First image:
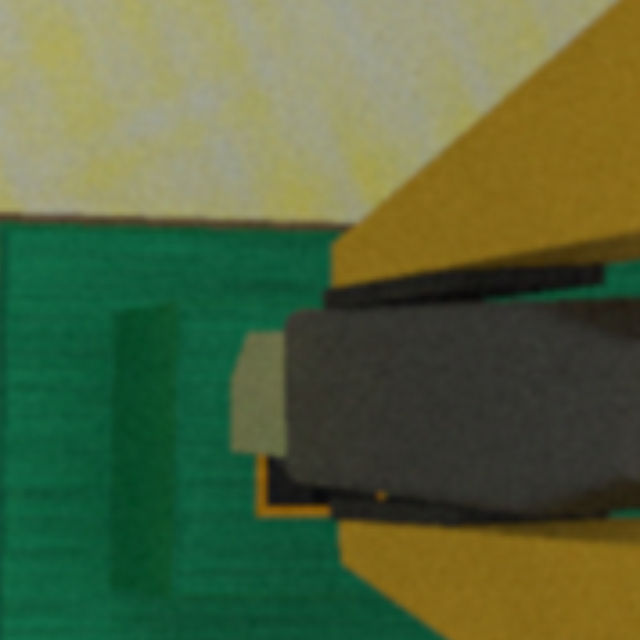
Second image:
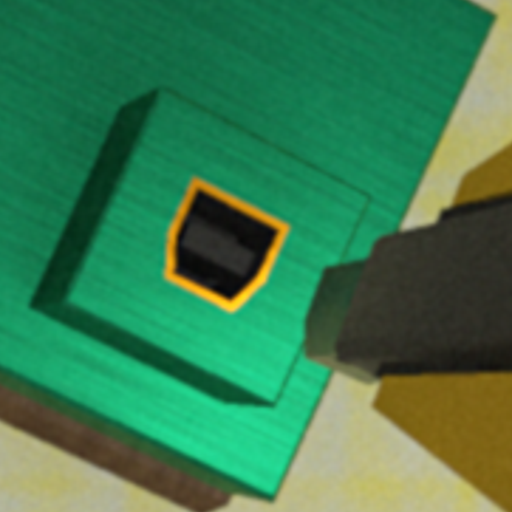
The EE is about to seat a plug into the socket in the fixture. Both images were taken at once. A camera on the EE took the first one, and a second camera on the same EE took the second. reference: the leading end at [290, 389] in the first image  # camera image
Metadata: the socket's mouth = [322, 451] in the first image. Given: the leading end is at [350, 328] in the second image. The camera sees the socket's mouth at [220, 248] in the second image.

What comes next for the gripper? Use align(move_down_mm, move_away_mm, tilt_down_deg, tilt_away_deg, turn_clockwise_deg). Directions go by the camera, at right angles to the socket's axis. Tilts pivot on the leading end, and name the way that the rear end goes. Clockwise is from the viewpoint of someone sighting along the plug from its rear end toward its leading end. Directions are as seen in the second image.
align(-7.8, -5.3, 2, -2, 3)
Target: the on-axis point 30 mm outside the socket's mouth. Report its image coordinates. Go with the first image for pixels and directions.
[525, 451]
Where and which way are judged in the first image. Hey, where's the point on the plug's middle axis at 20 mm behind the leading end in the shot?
[425, 395]
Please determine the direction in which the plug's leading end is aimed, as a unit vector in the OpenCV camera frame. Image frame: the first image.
[-0.19, -0.13, 0.97]
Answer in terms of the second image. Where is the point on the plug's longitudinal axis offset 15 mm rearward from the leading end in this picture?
[431, 318]
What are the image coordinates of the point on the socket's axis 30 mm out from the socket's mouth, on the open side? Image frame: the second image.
[346, 225]
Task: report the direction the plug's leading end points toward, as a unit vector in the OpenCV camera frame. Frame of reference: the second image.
[-0.22, -0.05, 0.97]
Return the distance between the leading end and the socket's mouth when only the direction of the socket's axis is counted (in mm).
15.2
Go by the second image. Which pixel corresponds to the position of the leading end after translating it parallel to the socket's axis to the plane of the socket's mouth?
[286, 331]
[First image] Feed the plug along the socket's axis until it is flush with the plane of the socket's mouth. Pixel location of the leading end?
[207, 394]
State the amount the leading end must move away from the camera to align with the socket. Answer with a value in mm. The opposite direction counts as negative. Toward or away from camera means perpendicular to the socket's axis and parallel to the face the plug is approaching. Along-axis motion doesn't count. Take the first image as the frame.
8.4
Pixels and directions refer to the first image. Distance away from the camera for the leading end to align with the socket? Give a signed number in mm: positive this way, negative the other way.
8.4
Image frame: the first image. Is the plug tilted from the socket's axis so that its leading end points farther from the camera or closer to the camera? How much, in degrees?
0 deg
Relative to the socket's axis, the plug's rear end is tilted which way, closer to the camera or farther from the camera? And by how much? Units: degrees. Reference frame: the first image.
0 deg
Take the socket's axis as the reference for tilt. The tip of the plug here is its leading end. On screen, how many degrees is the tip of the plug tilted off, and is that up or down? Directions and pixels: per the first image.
2°, up
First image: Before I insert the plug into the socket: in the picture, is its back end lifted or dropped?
Dropped
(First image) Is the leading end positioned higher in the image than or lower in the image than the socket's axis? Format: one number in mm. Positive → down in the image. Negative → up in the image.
-4.2
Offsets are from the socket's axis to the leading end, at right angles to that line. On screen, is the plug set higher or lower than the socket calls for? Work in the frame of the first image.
higher
